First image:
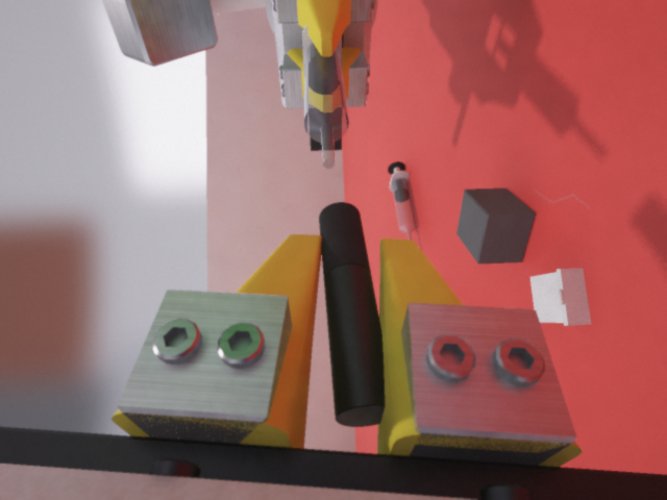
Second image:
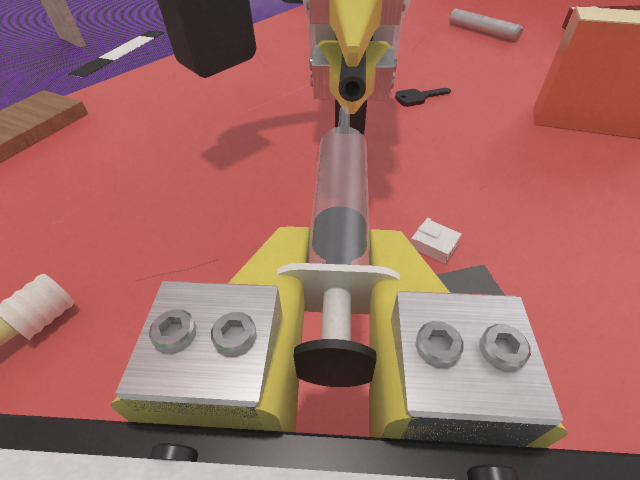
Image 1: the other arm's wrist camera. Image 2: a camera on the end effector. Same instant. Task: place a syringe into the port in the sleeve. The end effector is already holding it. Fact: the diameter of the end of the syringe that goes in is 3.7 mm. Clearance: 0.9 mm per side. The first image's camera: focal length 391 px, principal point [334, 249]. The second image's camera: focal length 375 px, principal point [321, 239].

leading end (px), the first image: [329, 164]
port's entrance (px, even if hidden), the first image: [339, 216]
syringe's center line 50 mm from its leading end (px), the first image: [323, 78]
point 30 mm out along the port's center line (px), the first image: [329, 143]
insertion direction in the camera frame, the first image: [0.08, 0.75, -0.66]
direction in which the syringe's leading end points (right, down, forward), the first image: [0.05, 0.73, -0.68]
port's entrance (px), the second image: [352, 89]
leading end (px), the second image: [344, 110]
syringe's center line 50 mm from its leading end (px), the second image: [340, 224]
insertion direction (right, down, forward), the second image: [0.08, -0.72, 0.69]
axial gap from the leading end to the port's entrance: 17.5 mm
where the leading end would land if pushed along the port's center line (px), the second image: [346, 85]
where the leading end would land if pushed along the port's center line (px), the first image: [334, 210]
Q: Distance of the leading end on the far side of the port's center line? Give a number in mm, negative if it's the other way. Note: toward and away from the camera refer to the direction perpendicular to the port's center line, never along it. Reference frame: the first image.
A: -2.1
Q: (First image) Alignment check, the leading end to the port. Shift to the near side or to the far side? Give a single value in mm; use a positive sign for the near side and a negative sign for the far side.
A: -2.1
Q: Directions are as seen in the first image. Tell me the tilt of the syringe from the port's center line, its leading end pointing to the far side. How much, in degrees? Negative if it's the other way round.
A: -1.3
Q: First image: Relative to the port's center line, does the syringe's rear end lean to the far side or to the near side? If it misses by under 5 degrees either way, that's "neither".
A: neither
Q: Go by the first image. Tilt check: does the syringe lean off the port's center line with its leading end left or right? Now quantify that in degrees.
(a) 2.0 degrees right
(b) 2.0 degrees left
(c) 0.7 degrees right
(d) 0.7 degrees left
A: b
